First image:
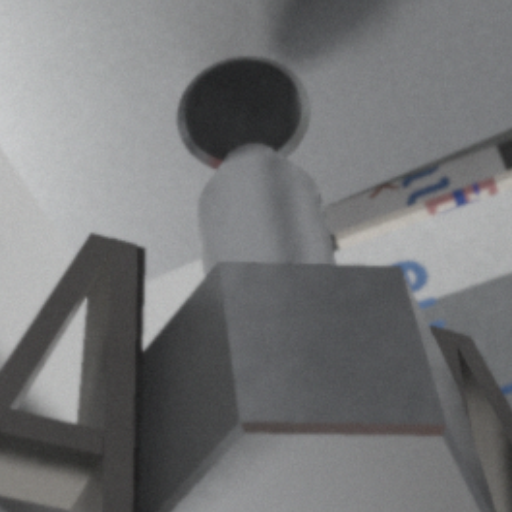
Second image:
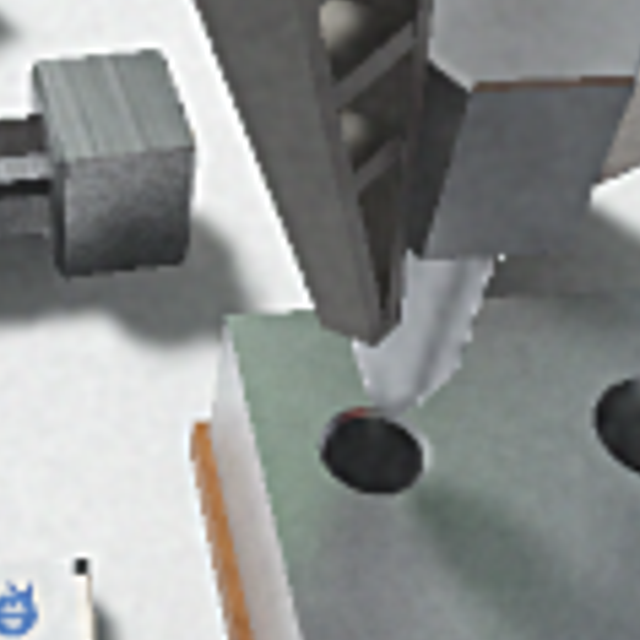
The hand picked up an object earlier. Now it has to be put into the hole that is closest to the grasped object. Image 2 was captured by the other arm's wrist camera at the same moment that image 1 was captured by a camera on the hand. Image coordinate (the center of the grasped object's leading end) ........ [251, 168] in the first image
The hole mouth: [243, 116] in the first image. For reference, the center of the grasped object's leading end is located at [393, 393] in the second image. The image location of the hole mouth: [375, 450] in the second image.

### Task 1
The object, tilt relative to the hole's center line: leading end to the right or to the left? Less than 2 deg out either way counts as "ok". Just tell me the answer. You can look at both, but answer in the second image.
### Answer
ok
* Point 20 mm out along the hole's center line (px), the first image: [266, 244]
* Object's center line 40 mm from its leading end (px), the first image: [310, 498]
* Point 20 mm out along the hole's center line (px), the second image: [416, 315]
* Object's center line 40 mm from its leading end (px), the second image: [498, 46]
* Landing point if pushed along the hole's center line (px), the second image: [376, 449]
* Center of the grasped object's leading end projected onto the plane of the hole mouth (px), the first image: [242, 116]
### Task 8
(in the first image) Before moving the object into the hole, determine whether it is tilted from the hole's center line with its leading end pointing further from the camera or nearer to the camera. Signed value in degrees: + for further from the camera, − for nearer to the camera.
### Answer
0.0
